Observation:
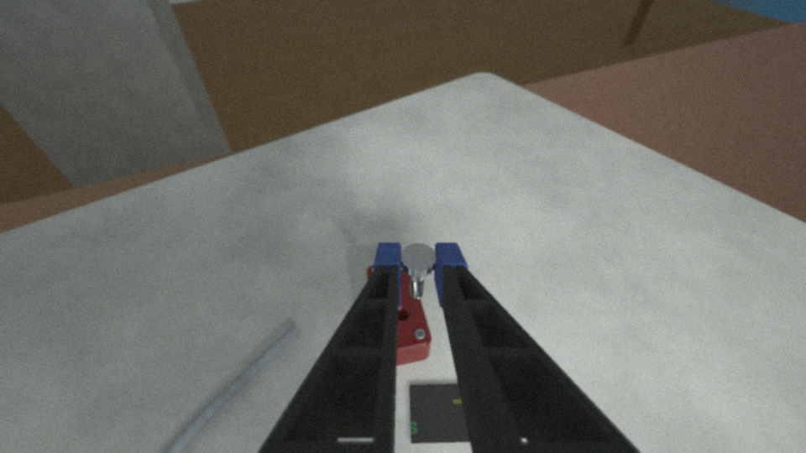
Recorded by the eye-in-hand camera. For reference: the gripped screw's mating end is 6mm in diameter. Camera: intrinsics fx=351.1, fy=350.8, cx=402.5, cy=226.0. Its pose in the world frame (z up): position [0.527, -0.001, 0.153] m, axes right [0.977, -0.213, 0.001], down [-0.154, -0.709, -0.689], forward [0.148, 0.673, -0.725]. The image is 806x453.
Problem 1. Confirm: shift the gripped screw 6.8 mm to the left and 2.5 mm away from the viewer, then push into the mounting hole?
Yes. It's already straight, so go ahead.
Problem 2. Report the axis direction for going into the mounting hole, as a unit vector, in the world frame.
[0.00, 0.00, -1.00]
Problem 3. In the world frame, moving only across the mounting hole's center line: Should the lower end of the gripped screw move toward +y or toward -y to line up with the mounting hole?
+y
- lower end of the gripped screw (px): (416, 293)
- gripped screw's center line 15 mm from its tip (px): (417, 274)
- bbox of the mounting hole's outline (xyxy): [395, 307, 408, 318]
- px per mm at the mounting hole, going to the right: 2.0
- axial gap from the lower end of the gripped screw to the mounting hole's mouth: 22.1 mm
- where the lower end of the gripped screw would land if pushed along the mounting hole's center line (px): (415, 317)
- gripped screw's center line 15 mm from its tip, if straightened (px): (417, 273)
